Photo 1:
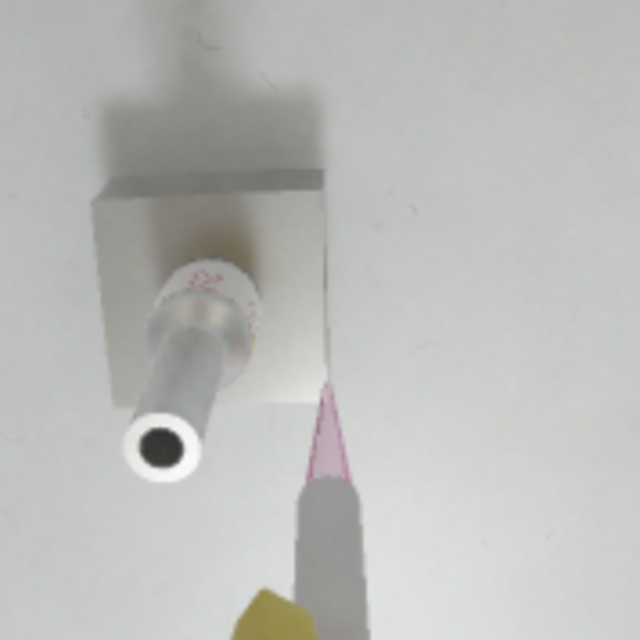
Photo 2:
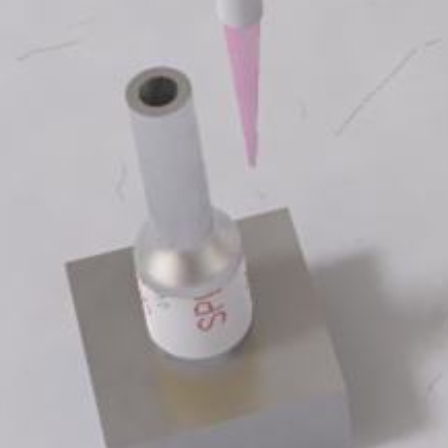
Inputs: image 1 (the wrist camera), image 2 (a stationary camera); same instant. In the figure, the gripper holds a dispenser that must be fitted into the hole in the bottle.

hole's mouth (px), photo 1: [161, 448]
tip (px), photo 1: [327, 385]
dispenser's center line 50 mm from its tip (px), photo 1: [328, 507]
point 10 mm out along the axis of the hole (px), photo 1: [153, 471]
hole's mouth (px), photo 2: [158, 91]
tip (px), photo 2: [252, 164]
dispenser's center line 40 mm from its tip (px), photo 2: [243, 41]
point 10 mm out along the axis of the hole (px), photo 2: [153, 62]
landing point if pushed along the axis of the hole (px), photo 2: [255, 182]
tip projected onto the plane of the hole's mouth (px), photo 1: [328, 372]
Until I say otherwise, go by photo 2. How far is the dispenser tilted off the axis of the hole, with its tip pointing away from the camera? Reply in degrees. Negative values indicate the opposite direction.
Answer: 1
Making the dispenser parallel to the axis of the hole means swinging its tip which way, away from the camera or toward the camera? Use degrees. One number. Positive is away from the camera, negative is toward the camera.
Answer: -1
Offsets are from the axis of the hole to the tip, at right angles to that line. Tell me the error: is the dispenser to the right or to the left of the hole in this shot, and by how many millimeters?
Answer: To the right, 18 millimeters
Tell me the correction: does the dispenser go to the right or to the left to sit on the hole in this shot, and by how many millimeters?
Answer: To the left, 18 millimeters
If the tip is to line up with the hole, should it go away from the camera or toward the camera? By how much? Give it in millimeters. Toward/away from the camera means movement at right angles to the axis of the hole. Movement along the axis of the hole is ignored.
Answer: away, 32 mm
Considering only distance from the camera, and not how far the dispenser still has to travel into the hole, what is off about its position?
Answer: It is too close to the camera
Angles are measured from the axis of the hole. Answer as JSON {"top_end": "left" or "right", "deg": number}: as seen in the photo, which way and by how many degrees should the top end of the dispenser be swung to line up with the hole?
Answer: {"top_end": "left", "deg": 2}
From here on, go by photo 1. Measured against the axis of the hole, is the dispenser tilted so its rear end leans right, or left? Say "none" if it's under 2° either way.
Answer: none
